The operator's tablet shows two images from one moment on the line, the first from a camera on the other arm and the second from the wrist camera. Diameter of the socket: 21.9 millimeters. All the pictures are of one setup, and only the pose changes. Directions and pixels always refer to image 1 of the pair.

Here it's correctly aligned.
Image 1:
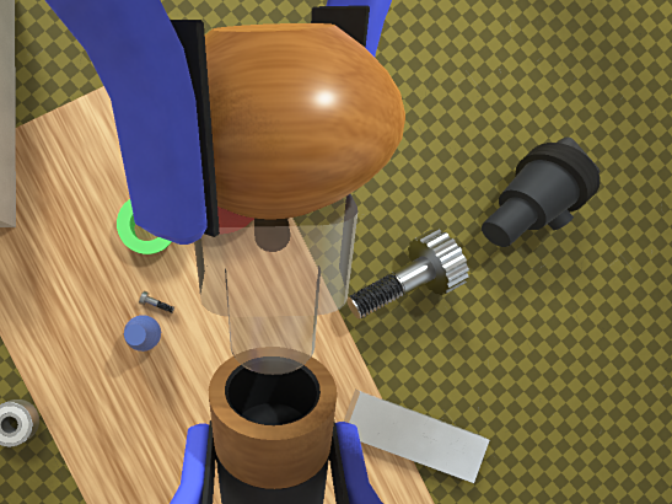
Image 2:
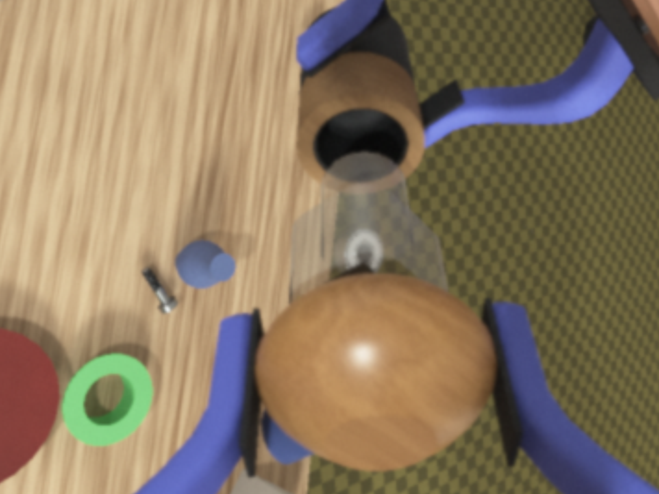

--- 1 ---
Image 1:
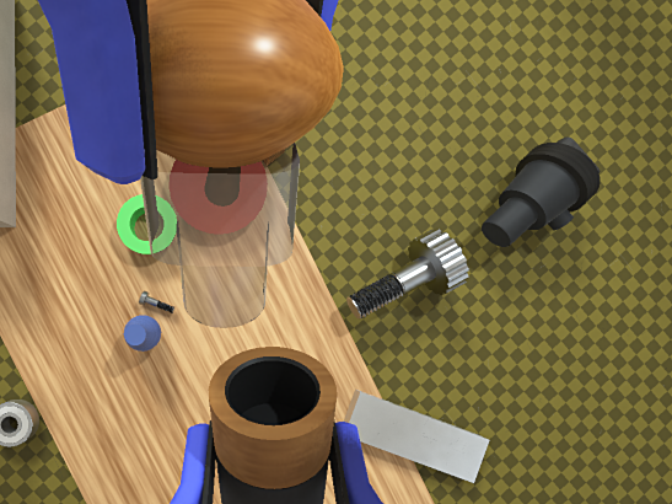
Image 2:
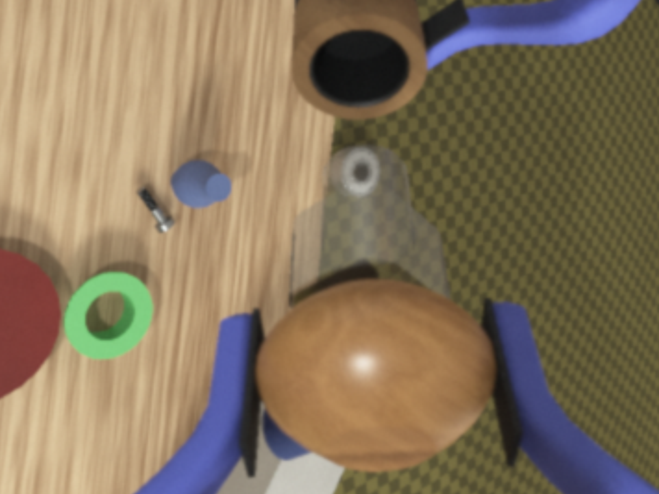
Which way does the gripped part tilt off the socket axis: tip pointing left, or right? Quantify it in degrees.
2° left
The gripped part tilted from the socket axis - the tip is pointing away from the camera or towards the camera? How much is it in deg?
1° away
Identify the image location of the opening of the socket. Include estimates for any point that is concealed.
[272, 387]
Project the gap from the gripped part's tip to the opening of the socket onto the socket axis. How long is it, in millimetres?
19.8 mm

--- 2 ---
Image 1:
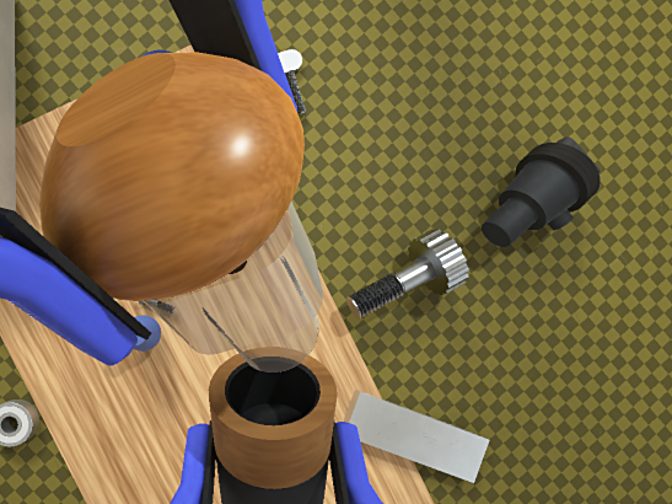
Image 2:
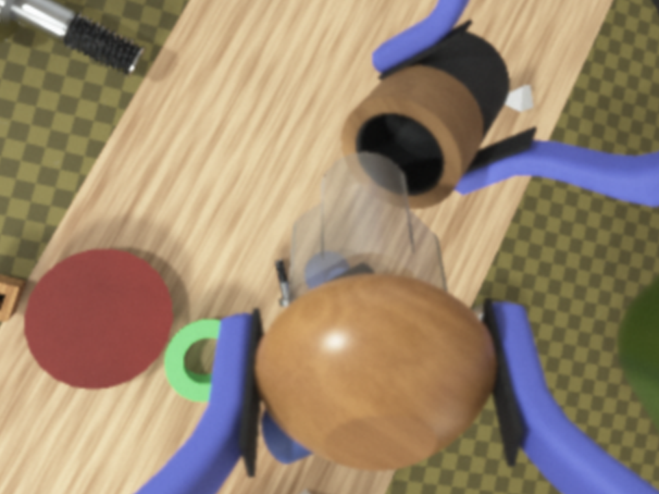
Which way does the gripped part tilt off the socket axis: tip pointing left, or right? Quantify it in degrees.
21° right
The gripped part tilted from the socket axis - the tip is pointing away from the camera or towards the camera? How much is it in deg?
20° away
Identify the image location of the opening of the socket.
[272, 387]
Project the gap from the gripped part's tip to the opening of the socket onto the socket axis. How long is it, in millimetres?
14.3 mm

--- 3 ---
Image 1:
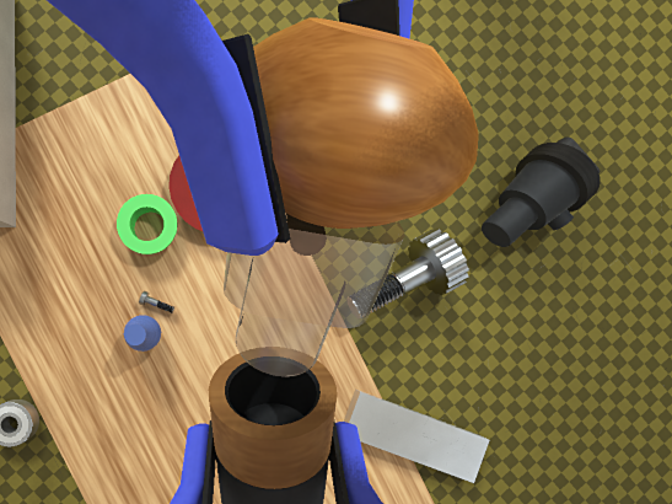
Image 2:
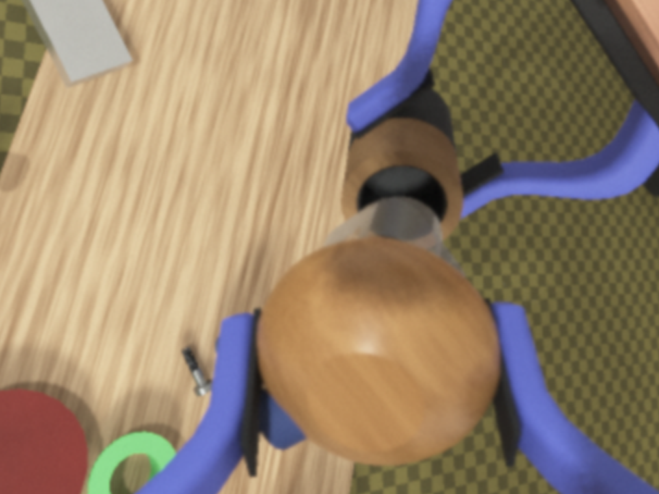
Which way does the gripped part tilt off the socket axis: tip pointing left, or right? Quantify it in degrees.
12° left
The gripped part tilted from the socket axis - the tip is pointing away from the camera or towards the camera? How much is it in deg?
2° away
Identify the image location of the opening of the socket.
[272, 387]
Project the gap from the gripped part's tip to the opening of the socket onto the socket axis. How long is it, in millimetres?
13.7 mm

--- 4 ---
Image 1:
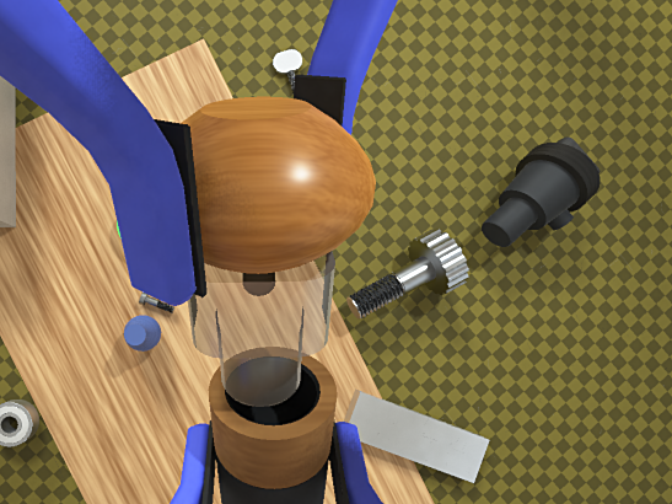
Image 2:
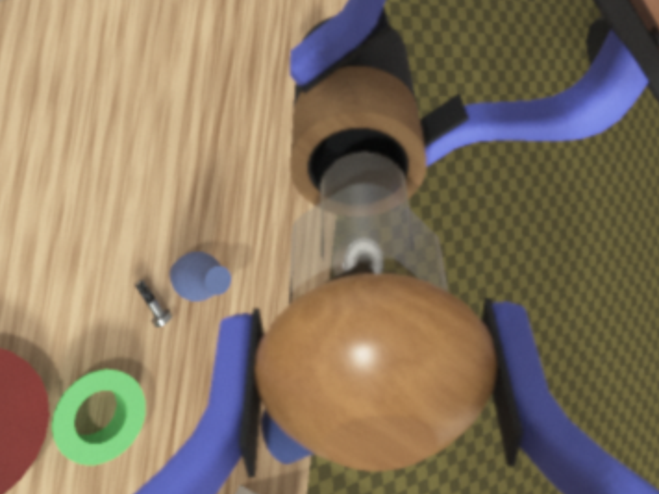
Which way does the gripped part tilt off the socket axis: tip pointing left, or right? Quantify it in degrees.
0°
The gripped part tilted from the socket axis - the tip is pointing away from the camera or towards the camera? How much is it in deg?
0°
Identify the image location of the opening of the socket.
[272, 387]
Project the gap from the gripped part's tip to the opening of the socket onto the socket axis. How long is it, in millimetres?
2.4 mm
